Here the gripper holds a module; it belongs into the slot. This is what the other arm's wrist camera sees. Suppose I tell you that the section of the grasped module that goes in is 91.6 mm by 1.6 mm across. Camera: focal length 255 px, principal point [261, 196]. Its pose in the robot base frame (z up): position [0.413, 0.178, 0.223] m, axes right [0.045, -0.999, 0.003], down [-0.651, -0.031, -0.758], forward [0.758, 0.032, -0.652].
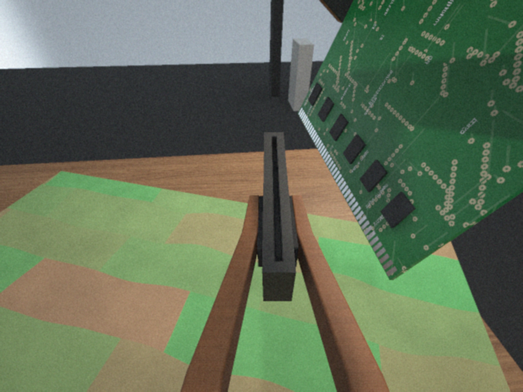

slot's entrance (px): [275, 183]
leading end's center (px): [331, 172]
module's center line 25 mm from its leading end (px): [370, 116]
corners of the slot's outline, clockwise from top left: [271, 137], [276, 137], [282, 258], [274, 258]
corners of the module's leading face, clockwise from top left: [298, 115], [301, 116], [389, 272], [384, 272]
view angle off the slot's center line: 48.4 deg
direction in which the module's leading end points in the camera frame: [-0.35, 0.68, 0.64]
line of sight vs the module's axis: 62.3 deg
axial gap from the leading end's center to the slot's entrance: 24.5 mm
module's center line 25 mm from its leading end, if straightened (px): [344, 113]
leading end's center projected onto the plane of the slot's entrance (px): [322, 212]
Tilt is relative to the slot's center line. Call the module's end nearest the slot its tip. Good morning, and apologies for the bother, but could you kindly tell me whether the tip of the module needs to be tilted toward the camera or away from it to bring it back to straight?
Away
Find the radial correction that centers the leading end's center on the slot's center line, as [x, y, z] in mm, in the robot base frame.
[20.4, 21.7, 1.0]
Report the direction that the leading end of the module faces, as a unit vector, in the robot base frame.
[0.03, 0.35, -0.94]
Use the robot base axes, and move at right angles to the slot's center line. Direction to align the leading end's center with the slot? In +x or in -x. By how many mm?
20.4 mm +x
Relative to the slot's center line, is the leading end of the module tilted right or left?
left
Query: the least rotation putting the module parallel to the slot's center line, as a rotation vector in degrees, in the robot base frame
[-21, -2, -1]
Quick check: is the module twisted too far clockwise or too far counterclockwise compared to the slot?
counterclockwise
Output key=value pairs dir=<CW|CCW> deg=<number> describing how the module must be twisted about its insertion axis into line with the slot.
dir=CW deg=11.9
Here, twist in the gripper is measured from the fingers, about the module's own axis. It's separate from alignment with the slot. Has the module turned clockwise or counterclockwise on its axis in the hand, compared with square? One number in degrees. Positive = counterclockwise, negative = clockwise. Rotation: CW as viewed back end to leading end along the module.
1.5
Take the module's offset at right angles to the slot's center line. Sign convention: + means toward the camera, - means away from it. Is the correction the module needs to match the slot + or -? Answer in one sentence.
The correction is -.
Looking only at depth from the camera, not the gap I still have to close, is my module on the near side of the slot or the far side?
It's on the near side.
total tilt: 21.6 deg
